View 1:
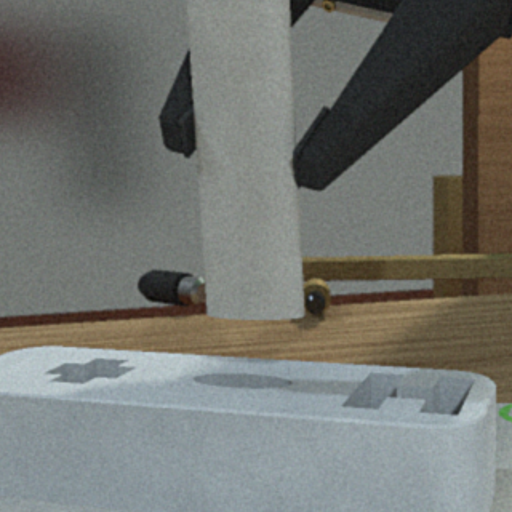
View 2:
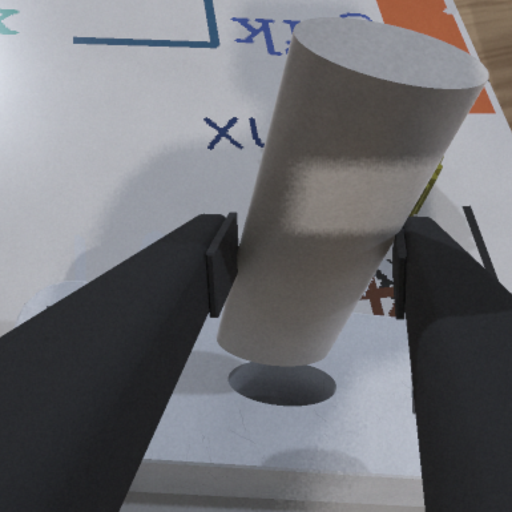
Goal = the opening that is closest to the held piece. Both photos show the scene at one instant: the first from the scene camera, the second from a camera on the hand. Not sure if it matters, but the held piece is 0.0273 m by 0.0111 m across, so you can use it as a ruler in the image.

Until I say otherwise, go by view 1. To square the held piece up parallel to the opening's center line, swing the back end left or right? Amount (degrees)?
1.1° right
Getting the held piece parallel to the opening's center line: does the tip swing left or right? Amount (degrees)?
1.1° left
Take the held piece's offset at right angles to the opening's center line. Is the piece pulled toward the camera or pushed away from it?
pulled
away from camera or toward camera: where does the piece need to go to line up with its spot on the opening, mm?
away from camera, 4.0 mm
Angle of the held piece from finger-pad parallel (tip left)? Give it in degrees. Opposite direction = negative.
-15.5
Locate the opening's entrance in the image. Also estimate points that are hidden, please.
(242, 380)
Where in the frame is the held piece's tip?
(255, 315)
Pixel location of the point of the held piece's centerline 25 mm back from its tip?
(250, 220)
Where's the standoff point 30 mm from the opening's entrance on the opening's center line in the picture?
(237, 271)
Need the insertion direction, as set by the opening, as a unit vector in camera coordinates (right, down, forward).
[0.02, 0.99, 0.16]
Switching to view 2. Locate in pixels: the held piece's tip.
(273, 343)
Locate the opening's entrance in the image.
(283, 382)
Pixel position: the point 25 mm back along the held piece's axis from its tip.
(294, 295)
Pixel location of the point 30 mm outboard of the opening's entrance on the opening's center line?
(304, 334)
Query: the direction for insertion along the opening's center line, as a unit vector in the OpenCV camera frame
[-0.26, 0.57, 0.78]
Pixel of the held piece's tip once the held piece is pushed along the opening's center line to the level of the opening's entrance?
(263, 373)
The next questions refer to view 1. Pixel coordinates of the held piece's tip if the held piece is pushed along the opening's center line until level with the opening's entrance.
(258, 384)
